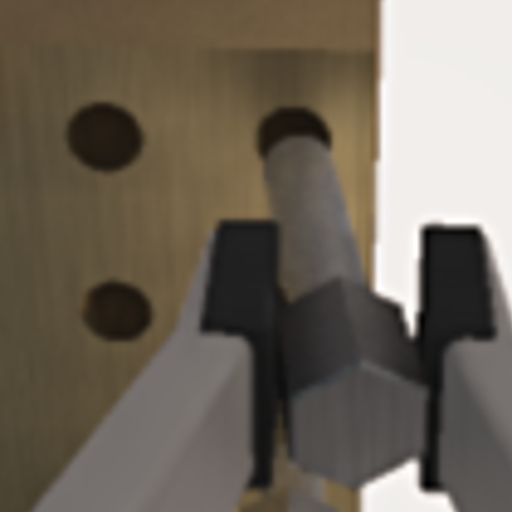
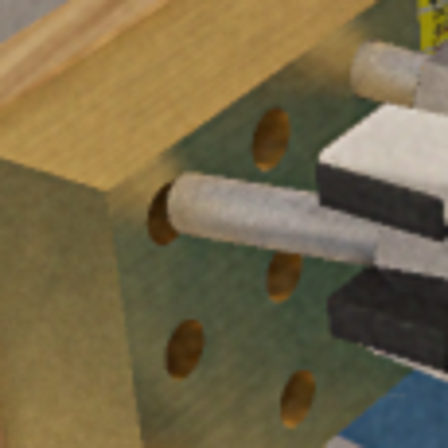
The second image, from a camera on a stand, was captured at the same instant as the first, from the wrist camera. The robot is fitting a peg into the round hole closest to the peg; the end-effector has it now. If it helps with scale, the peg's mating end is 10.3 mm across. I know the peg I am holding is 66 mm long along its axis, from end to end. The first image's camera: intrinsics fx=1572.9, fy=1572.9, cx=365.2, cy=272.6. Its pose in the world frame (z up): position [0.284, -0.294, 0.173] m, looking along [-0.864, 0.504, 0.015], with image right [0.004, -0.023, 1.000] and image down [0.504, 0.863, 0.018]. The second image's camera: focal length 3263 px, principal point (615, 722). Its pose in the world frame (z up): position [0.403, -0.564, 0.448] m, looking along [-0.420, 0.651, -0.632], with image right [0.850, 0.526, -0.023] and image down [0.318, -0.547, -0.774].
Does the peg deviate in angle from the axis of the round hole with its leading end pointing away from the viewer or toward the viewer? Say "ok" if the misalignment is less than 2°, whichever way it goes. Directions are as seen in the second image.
Away
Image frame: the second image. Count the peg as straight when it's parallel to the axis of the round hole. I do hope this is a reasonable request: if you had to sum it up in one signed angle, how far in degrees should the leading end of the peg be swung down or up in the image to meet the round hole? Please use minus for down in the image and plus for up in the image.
+6.1°
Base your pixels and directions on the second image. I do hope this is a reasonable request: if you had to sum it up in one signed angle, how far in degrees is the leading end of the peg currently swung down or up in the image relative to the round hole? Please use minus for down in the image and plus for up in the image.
-6.1°
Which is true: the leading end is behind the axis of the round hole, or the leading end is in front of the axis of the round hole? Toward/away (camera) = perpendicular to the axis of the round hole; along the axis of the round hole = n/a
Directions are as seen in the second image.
Behind
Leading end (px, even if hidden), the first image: (297, 165)
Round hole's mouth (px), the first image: (293, 141)
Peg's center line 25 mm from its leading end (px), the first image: (317, 248)
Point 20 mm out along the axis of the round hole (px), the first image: (288, 205)
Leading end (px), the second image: (182, 202)
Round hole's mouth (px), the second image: (167, 213)
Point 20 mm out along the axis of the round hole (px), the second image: (262, 244)
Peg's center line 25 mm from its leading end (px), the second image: (298, 222)
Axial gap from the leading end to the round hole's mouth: 1 mm
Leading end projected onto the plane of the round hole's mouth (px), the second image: (179, 201)
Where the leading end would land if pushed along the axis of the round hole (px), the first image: (298, 162)
